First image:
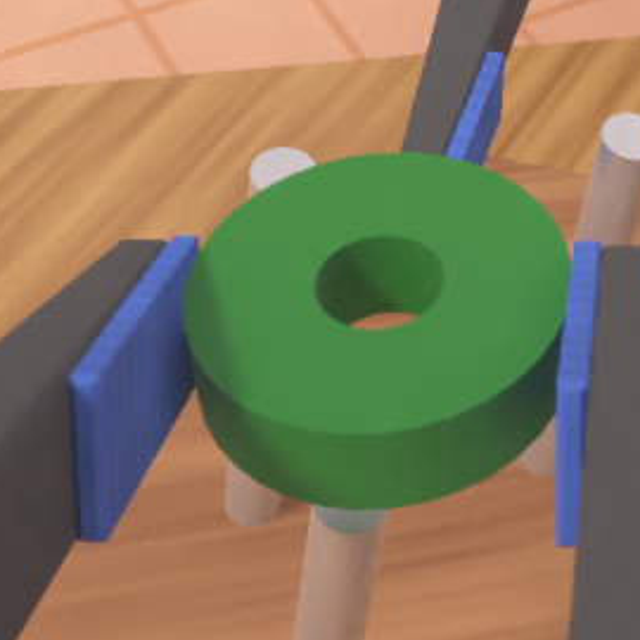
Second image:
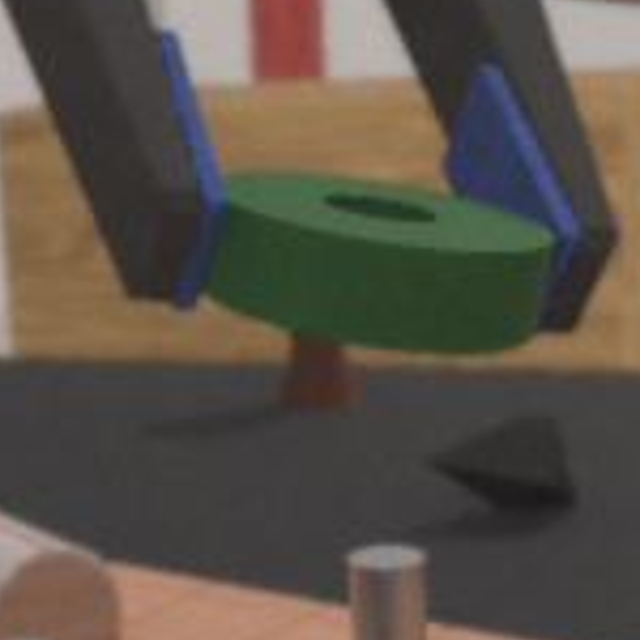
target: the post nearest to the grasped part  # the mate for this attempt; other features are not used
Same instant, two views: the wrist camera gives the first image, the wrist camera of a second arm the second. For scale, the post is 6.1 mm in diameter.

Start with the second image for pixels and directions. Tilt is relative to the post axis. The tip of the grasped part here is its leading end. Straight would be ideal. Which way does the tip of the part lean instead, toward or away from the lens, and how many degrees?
Away from the lens, 2.6°

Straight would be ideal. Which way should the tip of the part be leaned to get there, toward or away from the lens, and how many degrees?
Toward the lens, 2.6°

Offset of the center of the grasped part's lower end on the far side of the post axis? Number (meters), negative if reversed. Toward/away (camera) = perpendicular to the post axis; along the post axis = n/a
0.000

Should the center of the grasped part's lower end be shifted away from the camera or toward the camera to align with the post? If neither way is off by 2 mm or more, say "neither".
neither
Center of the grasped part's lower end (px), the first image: (387, 358)
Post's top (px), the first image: (351, 499)
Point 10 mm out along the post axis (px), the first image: (362, 429)
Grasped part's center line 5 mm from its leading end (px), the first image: (382, 309)
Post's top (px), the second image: (386, 557)
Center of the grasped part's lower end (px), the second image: (362, 306)
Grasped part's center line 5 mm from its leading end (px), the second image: (373, 244)
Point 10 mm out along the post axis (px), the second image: (382, 436)
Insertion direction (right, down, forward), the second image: [0.07, 0.96, 0.26]
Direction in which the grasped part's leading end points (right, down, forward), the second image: [-0.13, 0.94, 0.32]
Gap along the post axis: 0.020 m
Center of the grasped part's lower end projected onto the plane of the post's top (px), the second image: (371, 556)
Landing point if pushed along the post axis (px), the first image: (362, 509)

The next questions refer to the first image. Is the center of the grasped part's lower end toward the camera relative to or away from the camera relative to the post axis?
Toward

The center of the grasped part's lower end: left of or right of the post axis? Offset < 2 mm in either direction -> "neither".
neither

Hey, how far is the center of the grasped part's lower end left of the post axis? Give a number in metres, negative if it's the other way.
-0.001
